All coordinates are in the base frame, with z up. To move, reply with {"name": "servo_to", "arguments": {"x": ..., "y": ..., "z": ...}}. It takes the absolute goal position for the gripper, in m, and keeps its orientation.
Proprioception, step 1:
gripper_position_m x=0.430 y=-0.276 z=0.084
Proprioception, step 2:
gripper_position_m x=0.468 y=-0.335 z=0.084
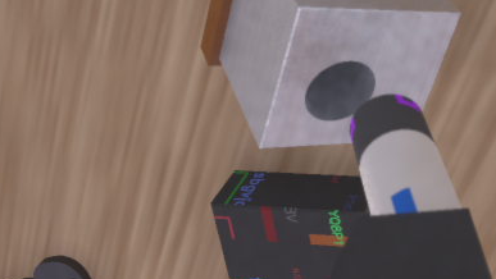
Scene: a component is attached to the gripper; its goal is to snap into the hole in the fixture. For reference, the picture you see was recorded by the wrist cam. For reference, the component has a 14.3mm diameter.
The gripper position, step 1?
x=0.430 y=-0.276 z=0.084
